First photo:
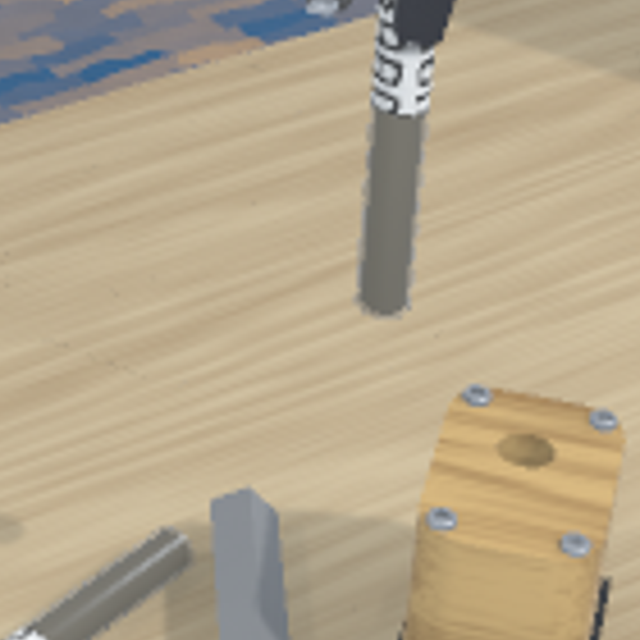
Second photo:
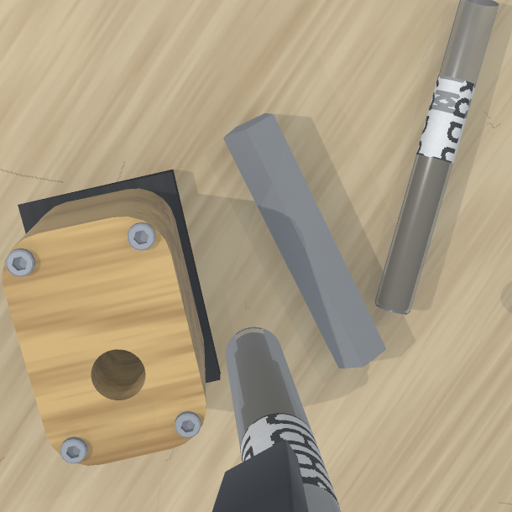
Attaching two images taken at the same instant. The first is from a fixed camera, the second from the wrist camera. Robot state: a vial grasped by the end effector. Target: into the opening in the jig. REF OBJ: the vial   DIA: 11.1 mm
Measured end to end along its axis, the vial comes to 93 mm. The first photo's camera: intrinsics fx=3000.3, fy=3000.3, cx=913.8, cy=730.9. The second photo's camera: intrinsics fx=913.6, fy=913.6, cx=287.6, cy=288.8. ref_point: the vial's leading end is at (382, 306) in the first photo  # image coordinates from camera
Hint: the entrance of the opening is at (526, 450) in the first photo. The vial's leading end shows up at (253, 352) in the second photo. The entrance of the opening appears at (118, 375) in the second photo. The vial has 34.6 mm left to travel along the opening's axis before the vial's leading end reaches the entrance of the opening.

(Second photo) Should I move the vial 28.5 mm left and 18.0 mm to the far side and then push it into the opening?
Yes. It's already straight, so go ahead.
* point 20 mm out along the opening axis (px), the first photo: (538, 372)
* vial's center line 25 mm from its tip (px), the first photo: (391, 199)
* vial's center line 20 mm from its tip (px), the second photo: (262, 387)
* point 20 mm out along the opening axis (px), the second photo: (110, 406)
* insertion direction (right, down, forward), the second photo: [-0.10, -0.24, 0.97]
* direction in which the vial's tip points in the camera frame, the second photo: [-0.12, -0.24, 0.96]
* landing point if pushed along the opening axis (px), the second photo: (244, 307)
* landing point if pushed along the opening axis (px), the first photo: (367, 446)
